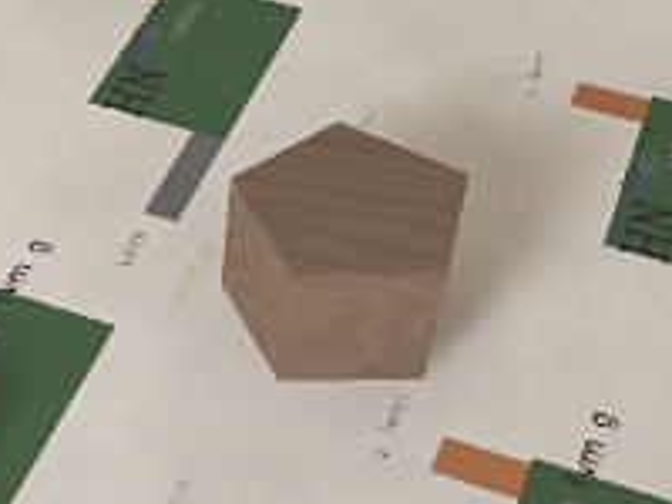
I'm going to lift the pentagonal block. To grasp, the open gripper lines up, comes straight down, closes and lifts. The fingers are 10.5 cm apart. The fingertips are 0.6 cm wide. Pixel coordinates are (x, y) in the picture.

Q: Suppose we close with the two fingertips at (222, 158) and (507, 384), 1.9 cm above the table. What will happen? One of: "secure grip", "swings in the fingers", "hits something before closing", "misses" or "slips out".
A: secure grip
